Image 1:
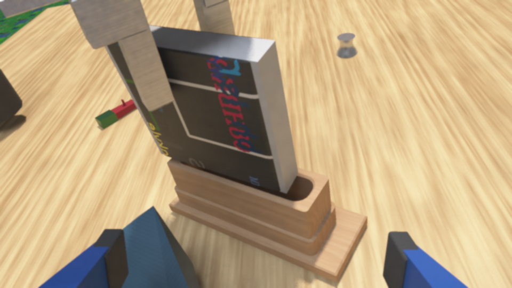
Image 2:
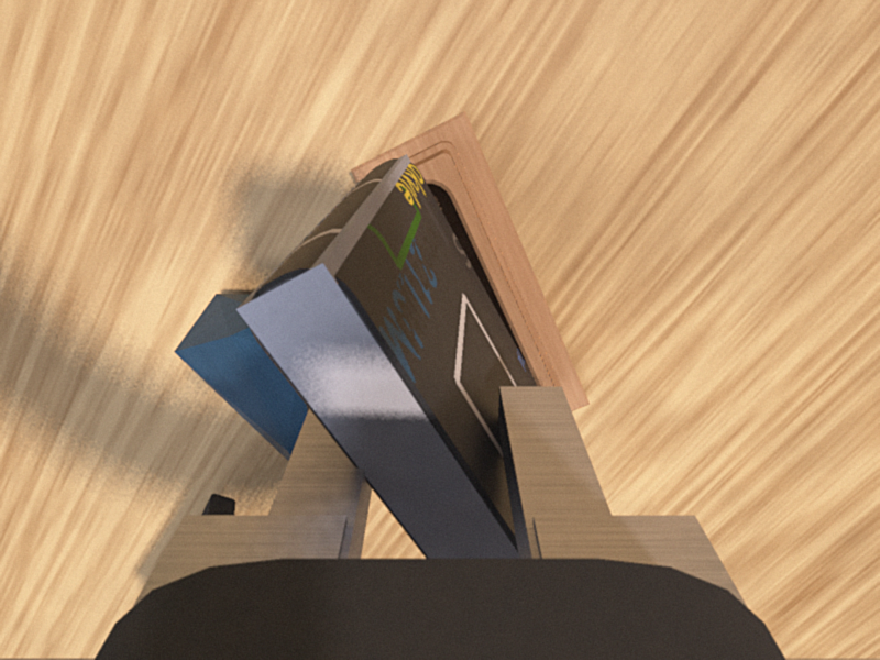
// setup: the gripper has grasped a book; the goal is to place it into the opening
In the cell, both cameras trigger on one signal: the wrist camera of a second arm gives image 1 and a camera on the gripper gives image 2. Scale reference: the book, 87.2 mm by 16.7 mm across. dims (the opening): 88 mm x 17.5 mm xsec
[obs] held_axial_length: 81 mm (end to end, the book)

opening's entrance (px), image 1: (241, 169)
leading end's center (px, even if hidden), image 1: (224, 162)
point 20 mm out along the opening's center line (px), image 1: (233, 142)
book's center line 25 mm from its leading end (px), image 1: (212, 131)
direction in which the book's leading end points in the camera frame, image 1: [0.19, 0.69, 0.70]
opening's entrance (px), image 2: (475, 320)
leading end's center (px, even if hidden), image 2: (457, 297)
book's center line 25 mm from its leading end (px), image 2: (453, 337)
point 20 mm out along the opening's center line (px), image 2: (479, 346)
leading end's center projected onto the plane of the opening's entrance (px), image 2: (457, 293)
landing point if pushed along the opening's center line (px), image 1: (225, 166)
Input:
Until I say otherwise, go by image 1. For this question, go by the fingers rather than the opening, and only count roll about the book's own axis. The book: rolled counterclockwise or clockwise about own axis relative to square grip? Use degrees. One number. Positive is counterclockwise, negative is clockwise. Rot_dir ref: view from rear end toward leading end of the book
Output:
+29
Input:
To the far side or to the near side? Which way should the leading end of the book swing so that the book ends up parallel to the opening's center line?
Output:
near side
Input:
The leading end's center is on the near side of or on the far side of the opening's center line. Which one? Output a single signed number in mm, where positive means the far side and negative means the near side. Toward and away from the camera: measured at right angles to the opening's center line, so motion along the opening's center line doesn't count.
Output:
+7
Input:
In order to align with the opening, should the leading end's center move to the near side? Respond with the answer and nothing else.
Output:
yes
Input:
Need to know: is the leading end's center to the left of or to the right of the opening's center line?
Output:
left
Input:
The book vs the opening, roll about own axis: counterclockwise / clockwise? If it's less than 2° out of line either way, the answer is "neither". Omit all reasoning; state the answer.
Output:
counterclockwise
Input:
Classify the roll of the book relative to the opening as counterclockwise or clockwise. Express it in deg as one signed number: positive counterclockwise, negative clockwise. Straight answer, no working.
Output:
+3
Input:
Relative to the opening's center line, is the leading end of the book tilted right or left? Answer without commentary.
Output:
right
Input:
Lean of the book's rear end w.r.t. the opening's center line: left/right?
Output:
left
